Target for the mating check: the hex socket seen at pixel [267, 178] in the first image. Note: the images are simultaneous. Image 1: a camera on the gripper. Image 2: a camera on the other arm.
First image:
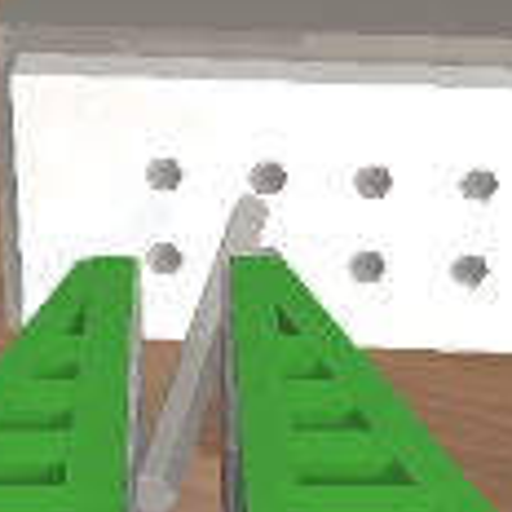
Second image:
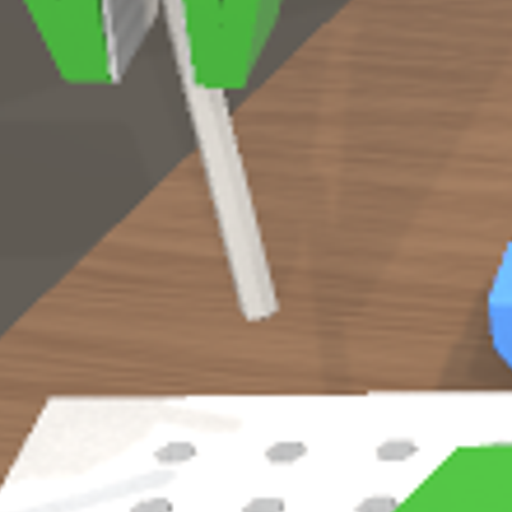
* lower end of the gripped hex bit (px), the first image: x=251, y=208
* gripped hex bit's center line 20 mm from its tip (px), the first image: x=218, y=305
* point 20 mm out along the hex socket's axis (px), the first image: x=262, y=279
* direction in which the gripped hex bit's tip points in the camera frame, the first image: [0.18, -0.44, 0.88]
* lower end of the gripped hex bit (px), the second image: x=260, y=313
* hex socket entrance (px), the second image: x=285, y=451
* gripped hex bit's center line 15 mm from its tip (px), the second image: x=223, y=166
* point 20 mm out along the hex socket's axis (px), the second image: x=255, y=268
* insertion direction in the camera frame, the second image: [0.03, 0.85, 0.53]
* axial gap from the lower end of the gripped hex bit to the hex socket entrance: 13 mm
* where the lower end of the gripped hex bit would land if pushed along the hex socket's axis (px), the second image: x=280, y=432
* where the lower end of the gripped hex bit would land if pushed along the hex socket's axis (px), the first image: x=256, y=145

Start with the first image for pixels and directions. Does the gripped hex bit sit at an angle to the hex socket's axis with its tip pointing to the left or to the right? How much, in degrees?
6° right

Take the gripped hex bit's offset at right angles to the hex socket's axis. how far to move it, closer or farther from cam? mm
farther, 4 mm

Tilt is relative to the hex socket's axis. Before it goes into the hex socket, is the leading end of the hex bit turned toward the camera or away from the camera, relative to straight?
away

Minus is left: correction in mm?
1 mm

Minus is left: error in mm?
-1 mm

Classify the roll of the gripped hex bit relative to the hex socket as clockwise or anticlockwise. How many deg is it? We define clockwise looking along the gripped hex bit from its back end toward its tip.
Hard to tell from this view: probably between 28° clockwise and 7° anticlockwise. I'd look again from closer, or from another side.

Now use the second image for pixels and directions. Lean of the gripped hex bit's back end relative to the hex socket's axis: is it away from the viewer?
yes

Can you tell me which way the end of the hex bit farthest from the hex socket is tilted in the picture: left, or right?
Left
